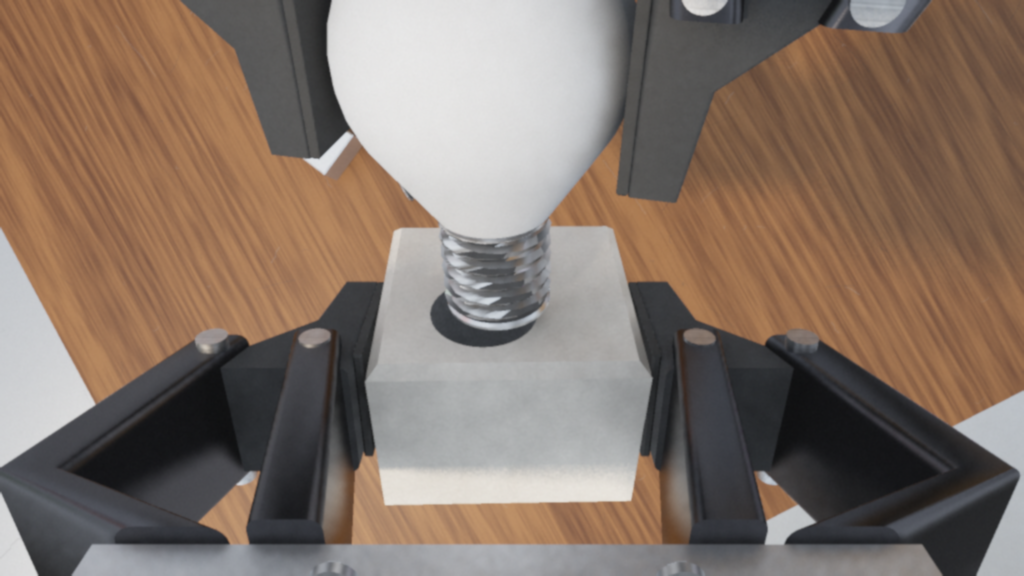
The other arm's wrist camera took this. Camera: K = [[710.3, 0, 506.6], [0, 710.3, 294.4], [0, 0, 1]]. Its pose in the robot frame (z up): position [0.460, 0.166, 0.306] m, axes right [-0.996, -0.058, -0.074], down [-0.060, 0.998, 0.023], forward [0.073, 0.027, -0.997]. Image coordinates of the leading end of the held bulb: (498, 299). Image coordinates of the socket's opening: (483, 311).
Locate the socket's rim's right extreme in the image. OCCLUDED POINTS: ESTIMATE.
(537, 311)
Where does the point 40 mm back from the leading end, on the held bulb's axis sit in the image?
(484, 48)
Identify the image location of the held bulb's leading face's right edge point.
(546, 297)
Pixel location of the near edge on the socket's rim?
(483, 347)
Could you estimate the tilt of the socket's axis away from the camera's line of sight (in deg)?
51°
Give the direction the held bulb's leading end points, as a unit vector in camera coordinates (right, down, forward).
[0.04, 0.80, 0.60]
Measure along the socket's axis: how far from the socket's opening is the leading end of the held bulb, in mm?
2 mm
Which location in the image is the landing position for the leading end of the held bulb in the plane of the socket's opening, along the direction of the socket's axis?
(498, 310)
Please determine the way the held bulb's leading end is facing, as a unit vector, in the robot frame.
[-0.04, 0.81, -0.58]
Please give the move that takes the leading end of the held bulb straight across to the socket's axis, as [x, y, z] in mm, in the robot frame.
[2.4, 0.3, 0.4]
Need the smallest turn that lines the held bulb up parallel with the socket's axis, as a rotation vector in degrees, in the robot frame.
[0, -1, -2]
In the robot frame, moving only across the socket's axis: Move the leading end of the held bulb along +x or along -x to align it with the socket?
+x
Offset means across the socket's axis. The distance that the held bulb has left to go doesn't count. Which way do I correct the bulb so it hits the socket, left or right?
left
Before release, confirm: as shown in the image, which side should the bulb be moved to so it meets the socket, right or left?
Left
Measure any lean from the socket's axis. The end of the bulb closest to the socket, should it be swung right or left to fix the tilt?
It should be swung left.
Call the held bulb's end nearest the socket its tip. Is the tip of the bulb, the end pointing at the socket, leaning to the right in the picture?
Yes
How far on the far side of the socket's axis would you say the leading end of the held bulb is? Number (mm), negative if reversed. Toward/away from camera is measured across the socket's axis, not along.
0
